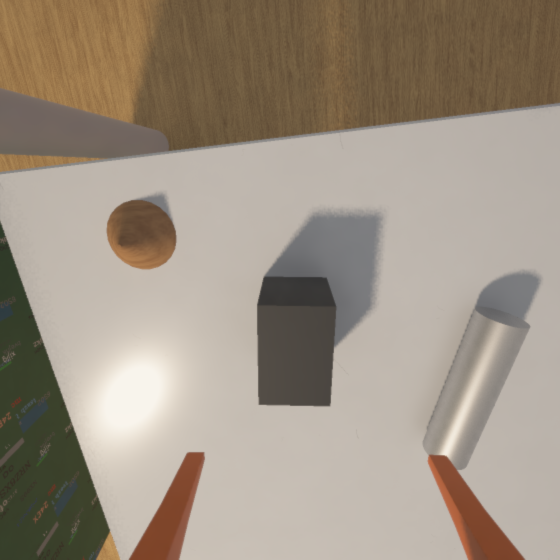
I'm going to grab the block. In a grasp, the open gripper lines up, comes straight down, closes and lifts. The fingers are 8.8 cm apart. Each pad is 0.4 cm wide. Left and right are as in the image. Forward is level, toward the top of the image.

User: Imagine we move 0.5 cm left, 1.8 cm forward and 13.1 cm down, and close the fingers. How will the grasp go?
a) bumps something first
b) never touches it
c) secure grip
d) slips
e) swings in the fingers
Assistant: c

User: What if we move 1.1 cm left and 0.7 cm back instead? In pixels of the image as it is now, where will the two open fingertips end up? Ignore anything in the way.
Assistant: (179, 469) and (398, 472)

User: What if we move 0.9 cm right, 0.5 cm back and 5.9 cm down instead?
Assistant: (245, 380) and (403, 381)
